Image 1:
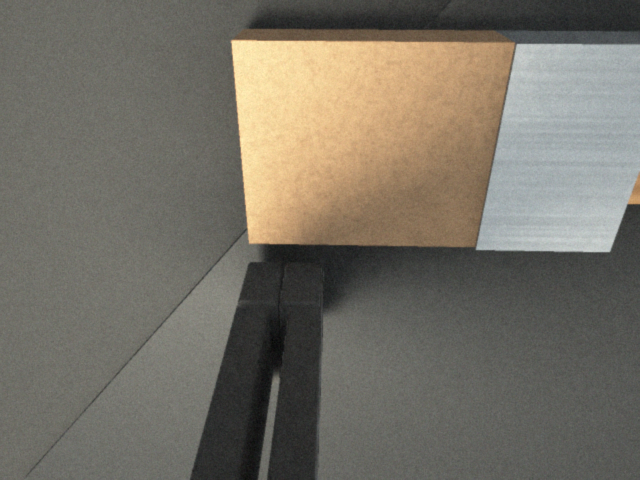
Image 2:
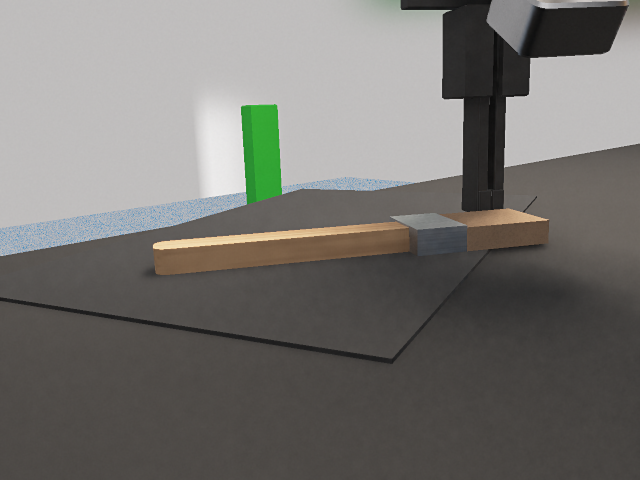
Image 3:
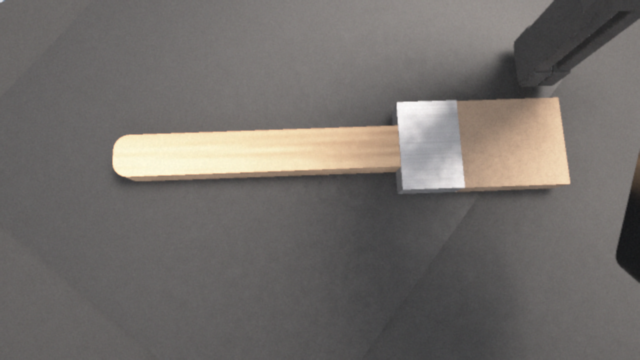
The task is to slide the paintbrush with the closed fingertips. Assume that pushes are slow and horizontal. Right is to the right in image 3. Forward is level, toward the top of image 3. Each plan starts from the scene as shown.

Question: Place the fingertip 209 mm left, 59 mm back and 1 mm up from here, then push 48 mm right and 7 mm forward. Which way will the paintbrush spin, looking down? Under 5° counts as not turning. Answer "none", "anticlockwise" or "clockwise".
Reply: none

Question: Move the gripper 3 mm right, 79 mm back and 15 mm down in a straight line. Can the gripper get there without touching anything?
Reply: No.

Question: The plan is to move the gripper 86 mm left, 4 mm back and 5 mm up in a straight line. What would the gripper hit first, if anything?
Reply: Nothing
